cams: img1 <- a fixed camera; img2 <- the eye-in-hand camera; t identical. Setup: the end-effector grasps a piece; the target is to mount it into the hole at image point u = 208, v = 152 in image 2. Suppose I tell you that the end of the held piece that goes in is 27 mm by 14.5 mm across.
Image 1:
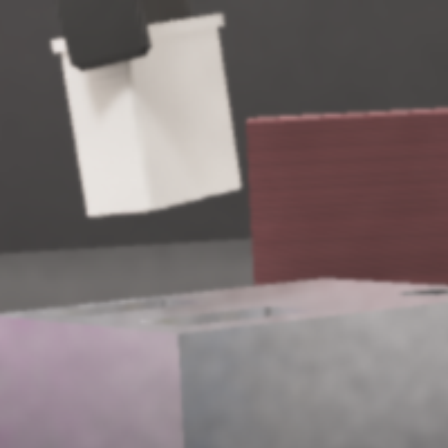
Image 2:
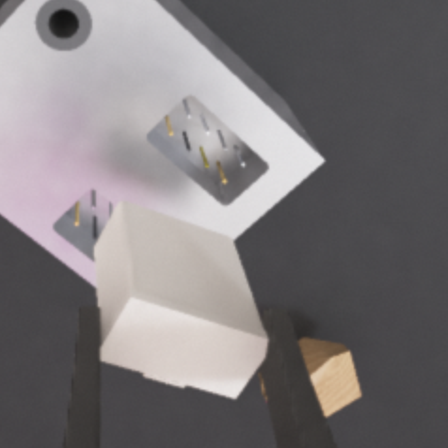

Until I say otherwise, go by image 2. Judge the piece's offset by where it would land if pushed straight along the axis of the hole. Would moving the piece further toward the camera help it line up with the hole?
Yes
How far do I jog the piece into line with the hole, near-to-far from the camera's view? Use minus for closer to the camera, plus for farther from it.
-9 mm
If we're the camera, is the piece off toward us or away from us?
away from us
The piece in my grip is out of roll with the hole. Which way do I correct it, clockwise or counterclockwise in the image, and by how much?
Clockwise, by 19°.
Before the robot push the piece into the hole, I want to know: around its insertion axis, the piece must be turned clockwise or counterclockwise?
Clockwise
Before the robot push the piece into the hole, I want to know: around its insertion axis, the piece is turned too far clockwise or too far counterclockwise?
Too far counterclockwise
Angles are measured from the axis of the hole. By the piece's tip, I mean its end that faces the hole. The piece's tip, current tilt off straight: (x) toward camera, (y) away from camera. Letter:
x
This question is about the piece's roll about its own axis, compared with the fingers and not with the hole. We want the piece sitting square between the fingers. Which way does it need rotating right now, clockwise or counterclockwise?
It needs rotating counterclockwise, by 23°.
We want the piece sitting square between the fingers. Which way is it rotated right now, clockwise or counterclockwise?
Right now it's rotated clockwise, by 23°.
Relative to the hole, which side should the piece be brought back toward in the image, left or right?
Right
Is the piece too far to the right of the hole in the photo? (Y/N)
N
